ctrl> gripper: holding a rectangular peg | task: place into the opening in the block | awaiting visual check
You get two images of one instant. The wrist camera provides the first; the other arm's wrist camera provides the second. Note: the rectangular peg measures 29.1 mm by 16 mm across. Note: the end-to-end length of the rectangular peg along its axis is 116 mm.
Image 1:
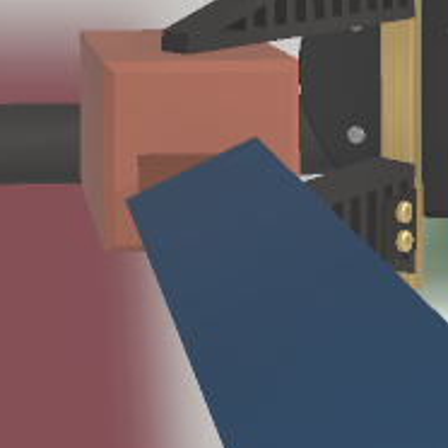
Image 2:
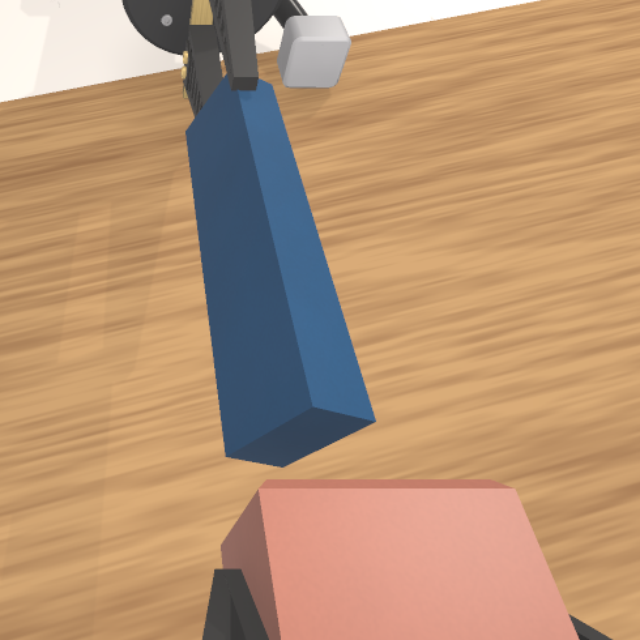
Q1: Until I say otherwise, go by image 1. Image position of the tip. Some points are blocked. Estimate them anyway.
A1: (207, 203)
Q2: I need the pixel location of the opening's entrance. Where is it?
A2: (206, 191)
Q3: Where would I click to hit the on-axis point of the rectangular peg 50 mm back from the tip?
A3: (273, 303)
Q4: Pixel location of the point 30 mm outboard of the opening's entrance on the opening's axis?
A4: (242, 238)
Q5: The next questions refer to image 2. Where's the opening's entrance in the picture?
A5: (305, 508)
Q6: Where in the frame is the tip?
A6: (296, 440)
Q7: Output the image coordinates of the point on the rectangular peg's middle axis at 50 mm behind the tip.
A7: (257, 257)
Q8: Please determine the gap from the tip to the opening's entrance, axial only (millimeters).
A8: 14 mm
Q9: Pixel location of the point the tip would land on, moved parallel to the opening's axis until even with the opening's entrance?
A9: (310, 512)
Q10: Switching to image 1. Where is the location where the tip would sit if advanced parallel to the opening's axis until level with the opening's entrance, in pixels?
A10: (192, 183)
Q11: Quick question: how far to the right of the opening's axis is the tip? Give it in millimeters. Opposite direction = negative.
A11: -3
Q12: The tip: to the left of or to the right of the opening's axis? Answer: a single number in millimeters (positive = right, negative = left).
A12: -3
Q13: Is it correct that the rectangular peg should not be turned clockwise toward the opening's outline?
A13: No
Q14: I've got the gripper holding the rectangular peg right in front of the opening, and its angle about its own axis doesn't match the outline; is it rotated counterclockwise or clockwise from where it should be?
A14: It's rotated 26° counterclockwise from where it should be.
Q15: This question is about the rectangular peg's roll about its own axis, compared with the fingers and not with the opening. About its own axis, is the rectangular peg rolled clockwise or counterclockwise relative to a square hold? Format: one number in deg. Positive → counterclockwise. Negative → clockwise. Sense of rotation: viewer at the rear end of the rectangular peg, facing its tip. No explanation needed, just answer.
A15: +26
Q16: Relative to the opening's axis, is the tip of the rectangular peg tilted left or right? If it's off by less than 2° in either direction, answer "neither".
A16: neither
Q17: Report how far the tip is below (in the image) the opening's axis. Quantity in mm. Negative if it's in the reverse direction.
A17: -2
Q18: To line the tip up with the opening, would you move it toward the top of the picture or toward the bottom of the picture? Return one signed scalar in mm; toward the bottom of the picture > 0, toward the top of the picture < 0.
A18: +2
